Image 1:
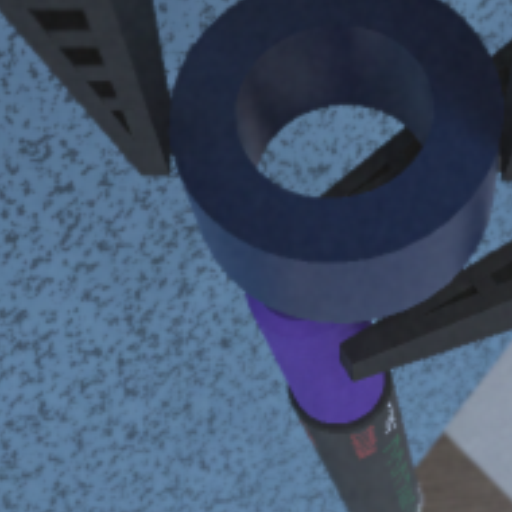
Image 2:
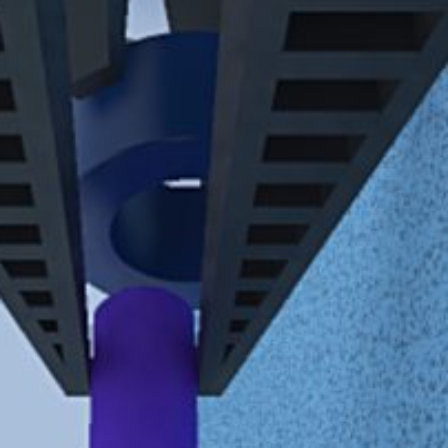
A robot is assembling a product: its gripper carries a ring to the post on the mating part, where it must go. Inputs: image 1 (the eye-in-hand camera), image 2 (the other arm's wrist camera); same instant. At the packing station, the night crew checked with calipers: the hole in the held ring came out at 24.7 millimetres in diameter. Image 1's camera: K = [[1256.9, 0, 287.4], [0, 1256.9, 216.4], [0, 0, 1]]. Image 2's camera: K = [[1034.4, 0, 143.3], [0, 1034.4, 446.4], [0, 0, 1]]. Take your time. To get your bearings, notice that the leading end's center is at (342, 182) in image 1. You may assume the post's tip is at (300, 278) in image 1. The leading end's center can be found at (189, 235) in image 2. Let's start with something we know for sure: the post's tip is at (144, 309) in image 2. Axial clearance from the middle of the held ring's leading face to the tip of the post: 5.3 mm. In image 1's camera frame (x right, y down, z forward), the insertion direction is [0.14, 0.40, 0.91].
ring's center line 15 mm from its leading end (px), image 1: (336, 130)
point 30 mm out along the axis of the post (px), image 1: (265, 188)
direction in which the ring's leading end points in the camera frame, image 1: [0.09, 0.42, 0.90]
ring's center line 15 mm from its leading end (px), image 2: (187, 160)
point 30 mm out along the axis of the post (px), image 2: (144, 172)
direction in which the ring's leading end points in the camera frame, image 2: [0.00, 0.89, -0.45]
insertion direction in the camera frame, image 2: [0.00, 0.87, -0.50]
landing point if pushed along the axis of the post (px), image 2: (190, 262)
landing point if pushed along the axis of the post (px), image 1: (346, 198)
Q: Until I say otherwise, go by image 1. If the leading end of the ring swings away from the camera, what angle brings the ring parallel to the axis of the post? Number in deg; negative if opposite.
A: 0.8
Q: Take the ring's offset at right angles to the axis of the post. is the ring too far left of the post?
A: no
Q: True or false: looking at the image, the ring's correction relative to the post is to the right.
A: False
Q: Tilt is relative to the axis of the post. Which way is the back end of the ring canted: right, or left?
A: It's canted right.
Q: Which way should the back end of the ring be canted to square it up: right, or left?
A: It should be canted left.
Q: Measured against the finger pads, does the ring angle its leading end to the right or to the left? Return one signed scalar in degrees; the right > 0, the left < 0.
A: 3.9
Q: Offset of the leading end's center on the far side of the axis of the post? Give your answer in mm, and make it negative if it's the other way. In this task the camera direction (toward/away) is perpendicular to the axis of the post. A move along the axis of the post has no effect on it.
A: 9.7
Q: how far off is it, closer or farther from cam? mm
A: farther, 9.7 mm
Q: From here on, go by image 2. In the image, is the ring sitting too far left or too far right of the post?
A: Right
